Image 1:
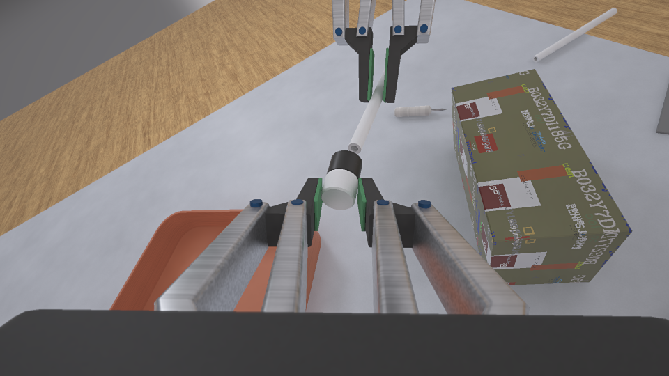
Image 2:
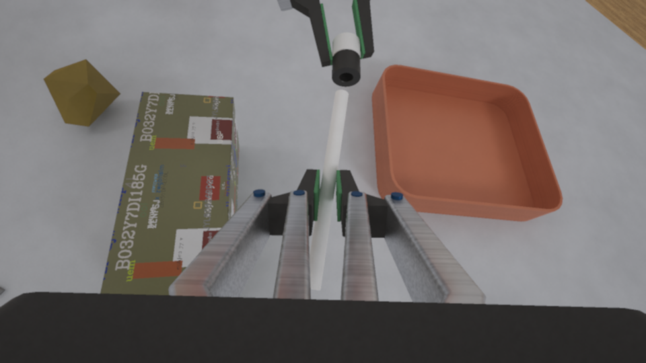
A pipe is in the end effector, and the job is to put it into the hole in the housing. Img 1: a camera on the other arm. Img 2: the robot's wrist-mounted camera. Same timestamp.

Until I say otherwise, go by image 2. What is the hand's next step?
Swing the pipe's rear end 7° to the right, pivoting on its tip. Shift the pipe 2.4 mm to the right. Then guide it straight in.
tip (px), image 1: (354, 148)
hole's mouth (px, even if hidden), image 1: (346, 162)
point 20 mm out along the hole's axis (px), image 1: (352, 138)
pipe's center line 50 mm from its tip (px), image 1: (375, 101)
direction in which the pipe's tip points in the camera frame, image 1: [-0.32, 0.70, -0.63]
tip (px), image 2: (341, 93)
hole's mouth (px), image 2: (346, 77)
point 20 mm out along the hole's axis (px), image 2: (346, 107)
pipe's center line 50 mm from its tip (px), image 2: (329, 176)
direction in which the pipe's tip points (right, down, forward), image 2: [0.15, -0.94, 0.30]
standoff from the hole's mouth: 11.2 mm
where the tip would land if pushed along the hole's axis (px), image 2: (341, 77)
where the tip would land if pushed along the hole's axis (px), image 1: (351, 162)
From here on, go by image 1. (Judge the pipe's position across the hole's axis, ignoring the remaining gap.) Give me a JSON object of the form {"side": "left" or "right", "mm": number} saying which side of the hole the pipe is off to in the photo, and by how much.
{"side": "right", "mm": 2.4}
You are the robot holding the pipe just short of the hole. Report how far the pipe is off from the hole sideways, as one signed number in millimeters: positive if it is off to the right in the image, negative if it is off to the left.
+2.4 mm
